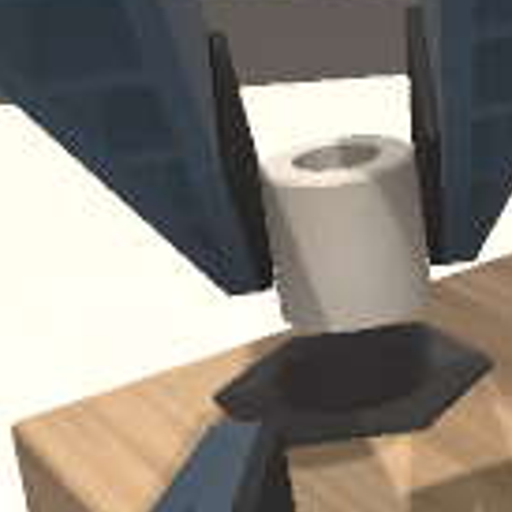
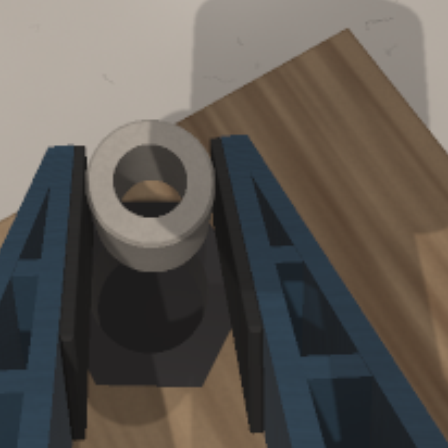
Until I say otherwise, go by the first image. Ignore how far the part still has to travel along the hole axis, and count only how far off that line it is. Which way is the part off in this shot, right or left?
It's off to the right.
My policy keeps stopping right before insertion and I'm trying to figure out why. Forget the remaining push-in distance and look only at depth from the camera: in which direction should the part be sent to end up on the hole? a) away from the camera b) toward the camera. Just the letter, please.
b
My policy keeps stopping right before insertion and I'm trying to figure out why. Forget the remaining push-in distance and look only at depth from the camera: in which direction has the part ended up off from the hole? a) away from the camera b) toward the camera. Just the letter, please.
a
